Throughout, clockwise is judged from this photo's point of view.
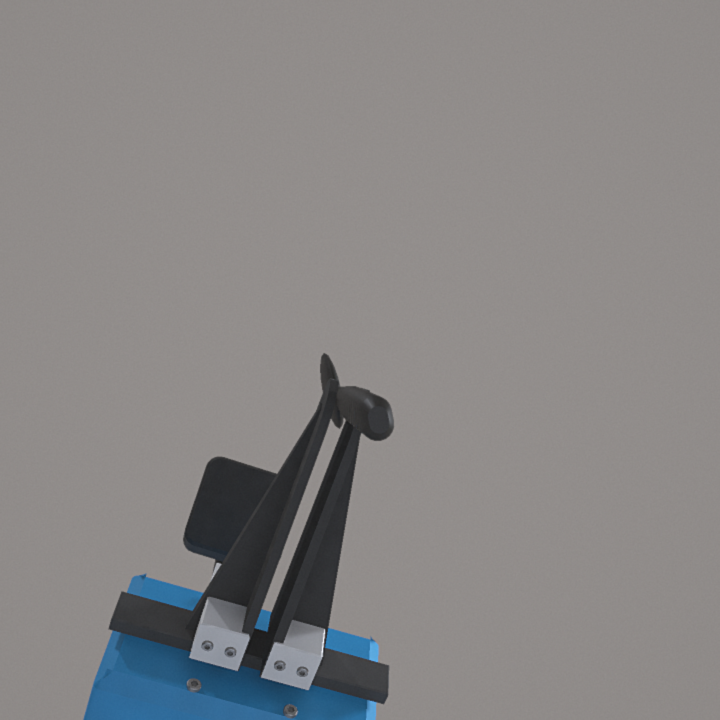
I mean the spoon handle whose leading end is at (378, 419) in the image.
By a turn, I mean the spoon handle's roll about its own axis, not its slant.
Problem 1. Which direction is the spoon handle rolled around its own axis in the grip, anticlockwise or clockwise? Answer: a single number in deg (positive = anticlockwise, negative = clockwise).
28
